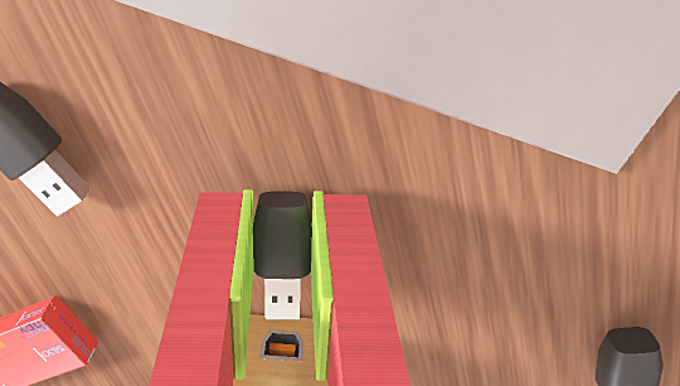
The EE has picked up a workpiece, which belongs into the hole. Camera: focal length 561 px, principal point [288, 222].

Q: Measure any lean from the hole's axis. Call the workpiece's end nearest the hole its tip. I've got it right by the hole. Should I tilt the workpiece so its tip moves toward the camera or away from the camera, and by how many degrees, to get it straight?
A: Tip away from the camera, 8°
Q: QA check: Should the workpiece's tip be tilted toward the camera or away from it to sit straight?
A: The tip should be tilted 8° away from the camera.
